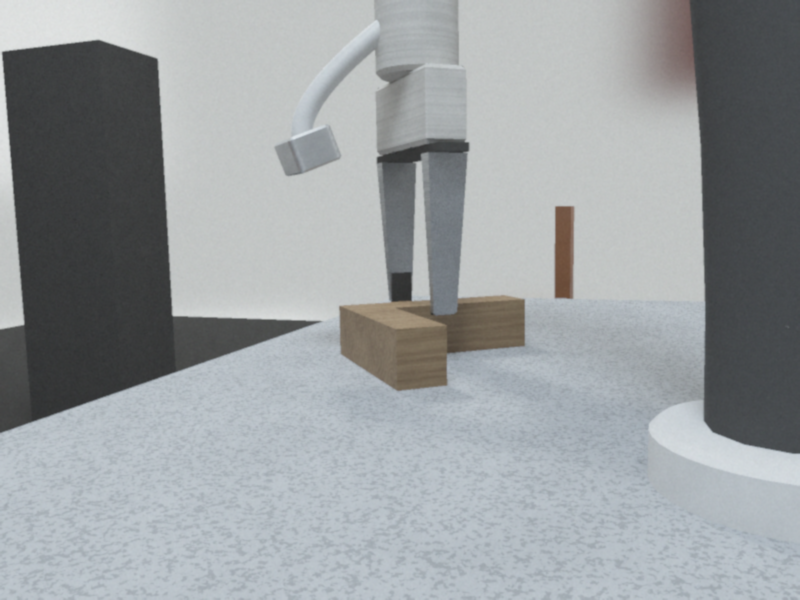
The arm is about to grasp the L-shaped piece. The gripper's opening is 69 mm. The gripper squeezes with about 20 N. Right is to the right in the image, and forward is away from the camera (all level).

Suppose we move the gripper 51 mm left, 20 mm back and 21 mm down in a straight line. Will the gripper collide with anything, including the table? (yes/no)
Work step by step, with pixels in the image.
Path of the gripper's tip: (420, 307) to (345, 344)
Height above the table: 30 mm to 9 mm
After 21 mm, a finger hits the L-shaped piece at (403, 311).
Answer: yes
